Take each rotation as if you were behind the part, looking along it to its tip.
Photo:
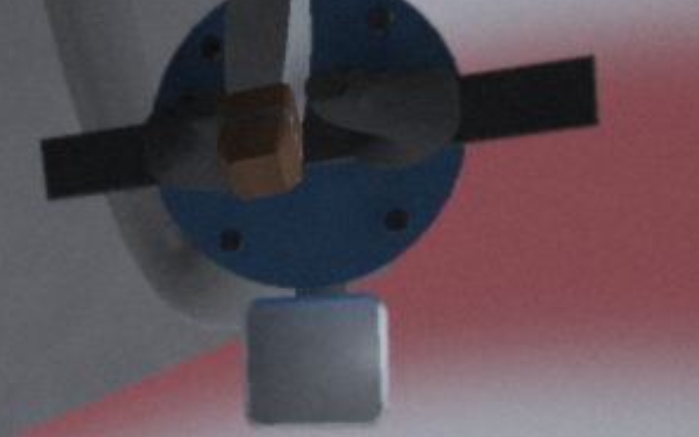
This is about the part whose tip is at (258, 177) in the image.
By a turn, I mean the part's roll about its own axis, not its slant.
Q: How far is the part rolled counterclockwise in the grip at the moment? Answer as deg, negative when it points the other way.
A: -7
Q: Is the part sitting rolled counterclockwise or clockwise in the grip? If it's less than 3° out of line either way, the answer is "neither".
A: Clockwise
